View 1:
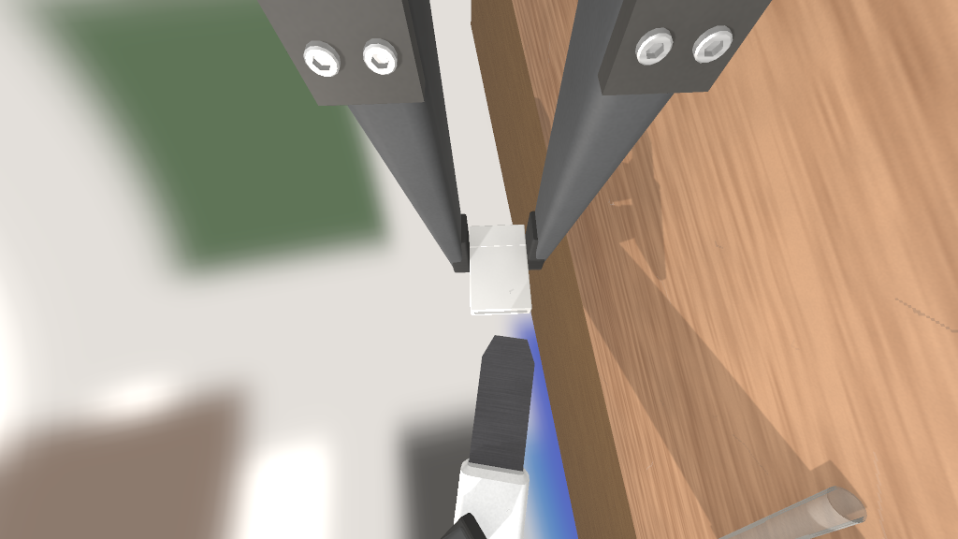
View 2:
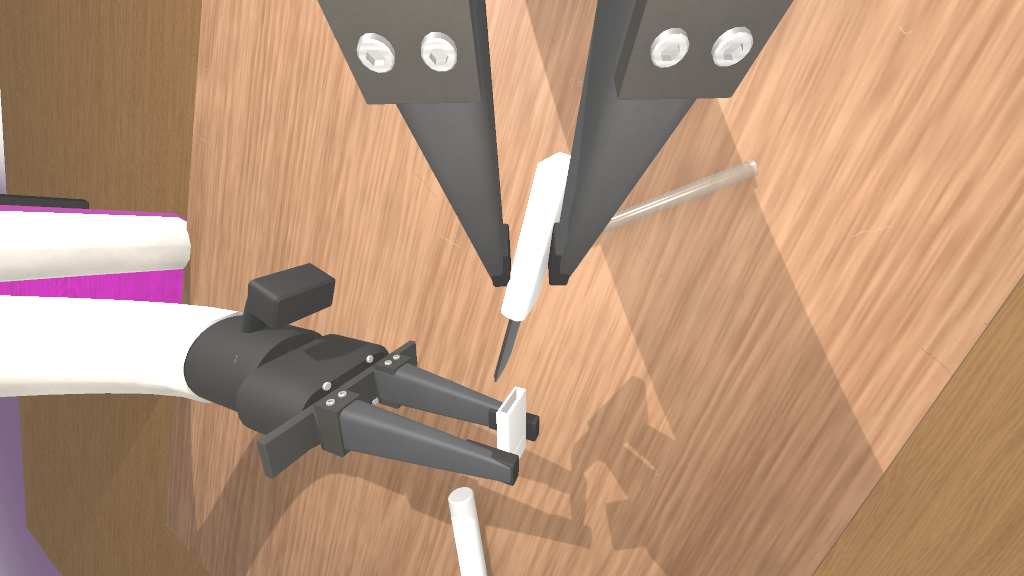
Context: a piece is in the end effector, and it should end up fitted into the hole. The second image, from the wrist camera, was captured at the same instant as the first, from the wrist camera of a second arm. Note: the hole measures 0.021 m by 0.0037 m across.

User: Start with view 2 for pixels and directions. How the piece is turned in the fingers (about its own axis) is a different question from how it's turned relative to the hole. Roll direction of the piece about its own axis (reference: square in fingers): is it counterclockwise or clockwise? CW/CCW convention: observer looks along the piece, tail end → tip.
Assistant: clockwise
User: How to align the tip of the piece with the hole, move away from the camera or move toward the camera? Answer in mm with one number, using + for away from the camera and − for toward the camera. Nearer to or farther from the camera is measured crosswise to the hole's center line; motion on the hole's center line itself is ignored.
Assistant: -5.7
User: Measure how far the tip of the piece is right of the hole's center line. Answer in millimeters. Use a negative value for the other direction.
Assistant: -5.7
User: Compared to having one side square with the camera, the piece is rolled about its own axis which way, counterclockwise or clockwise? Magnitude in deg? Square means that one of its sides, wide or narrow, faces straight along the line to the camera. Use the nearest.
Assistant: clockwise, 12.0°
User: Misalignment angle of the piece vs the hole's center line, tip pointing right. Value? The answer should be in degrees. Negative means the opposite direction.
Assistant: -12.6
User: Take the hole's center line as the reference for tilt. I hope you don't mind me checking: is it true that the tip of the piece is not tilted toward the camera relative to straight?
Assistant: Yes
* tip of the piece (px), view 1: [510, 337]
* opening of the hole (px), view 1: [501, 312]
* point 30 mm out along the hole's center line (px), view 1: [505, 393]
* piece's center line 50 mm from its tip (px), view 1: [493, 482]
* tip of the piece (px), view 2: [500, 374]
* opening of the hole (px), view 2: [511, 399]
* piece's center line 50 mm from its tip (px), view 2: [521, 297]
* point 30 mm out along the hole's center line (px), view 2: [510, 347]
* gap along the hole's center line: 11.6 mm
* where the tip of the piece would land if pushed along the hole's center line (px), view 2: [500, 393]
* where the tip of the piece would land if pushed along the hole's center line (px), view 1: [508, 306]
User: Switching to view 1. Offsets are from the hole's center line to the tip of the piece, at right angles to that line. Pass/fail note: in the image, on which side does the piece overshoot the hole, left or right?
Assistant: Right
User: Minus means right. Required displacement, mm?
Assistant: 3.2 mm
